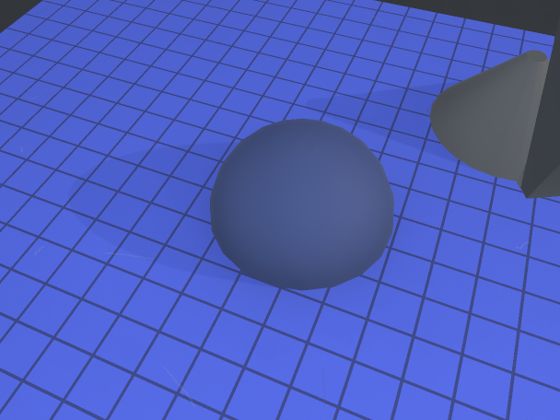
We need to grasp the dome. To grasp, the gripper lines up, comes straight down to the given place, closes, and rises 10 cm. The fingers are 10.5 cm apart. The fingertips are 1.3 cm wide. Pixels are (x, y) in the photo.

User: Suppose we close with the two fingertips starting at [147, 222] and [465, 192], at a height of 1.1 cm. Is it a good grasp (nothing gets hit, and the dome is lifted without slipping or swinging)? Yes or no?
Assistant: Yes
